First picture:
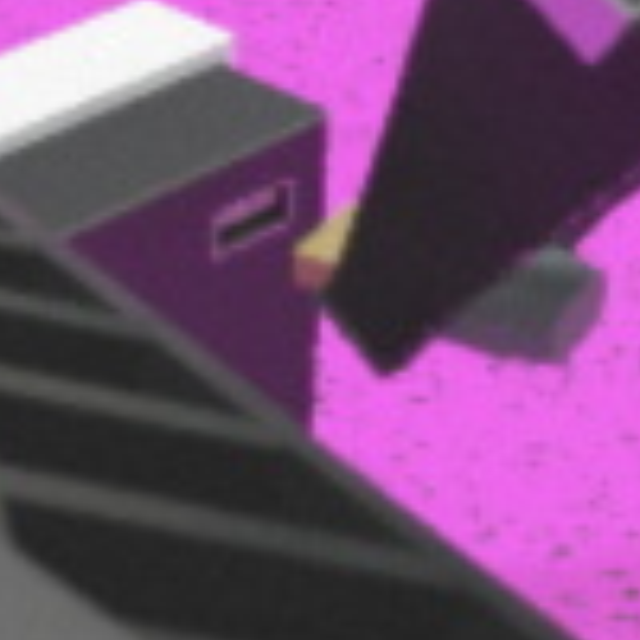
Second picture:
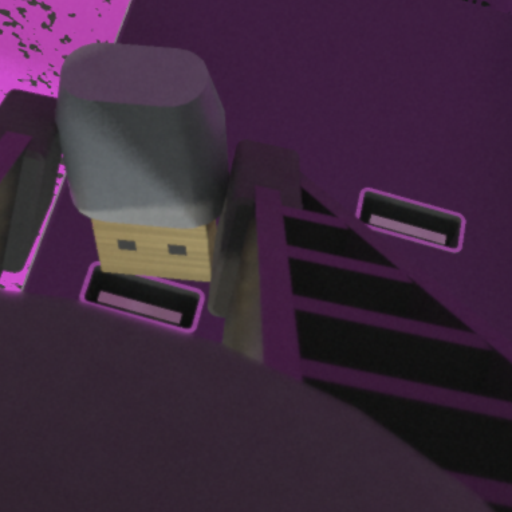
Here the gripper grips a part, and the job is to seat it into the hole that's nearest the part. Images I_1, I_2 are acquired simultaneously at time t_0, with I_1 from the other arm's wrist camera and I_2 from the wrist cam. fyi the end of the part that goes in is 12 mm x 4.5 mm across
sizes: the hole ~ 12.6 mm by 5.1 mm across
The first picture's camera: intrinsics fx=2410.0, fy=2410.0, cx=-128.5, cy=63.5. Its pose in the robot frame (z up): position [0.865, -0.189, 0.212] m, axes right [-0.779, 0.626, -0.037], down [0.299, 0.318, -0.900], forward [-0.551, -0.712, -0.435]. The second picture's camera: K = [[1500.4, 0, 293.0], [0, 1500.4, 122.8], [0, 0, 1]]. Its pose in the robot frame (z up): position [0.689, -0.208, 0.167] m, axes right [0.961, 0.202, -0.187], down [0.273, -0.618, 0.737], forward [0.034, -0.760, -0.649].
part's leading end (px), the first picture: [321, 242]
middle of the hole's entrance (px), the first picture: [252, 218]
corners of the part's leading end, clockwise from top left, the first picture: [293, 250], [347, 200], [348, 234], [294, 285]
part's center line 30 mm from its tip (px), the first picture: [577, 317]
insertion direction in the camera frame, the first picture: [-0.63, -0.32, 0.71]
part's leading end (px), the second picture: [160, 260]
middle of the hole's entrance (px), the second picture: [142, 297]
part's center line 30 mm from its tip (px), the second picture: [134, 76]
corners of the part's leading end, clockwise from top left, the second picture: [109, 238], [218, 248], [212, 283], [101, 272]
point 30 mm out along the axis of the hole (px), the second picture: [180, 135]
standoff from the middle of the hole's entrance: 11 mm
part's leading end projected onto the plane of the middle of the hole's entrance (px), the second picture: [146, 314]
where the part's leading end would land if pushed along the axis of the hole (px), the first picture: [246, 205]
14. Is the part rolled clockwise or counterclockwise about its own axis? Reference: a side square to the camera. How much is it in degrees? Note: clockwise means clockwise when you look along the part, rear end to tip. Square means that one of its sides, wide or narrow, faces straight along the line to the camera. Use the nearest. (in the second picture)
clockwise, 17°
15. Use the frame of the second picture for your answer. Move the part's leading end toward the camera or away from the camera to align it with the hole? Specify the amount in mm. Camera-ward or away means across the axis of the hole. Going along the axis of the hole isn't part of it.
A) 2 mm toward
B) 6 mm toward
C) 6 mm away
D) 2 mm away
D
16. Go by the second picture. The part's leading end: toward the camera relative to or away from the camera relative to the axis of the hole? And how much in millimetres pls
toward, 2 mm
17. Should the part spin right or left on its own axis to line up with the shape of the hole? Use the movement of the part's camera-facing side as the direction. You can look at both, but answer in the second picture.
left
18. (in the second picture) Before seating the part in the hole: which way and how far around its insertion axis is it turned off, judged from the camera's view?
counterclockwise 4°
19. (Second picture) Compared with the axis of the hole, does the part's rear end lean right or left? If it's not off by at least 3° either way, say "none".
left
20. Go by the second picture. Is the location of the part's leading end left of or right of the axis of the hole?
right
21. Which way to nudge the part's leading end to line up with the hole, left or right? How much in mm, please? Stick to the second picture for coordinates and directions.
left, 1 mm
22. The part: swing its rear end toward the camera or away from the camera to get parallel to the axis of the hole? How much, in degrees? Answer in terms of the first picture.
toward, 8°
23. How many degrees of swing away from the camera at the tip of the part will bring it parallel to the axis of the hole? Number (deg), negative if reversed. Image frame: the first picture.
8
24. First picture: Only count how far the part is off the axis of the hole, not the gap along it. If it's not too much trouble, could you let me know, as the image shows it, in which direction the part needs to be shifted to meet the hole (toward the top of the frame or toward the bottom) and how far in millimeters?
Toward the bottom of the frame, 1 mm
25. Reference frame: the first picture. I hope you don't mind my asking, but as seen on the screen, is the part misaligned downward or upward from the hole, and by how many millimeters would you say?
Upward, 1 mm
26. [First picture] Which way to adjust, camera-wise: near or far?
Far.
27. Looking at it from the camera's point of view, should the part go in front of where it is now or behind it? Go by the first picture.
behind
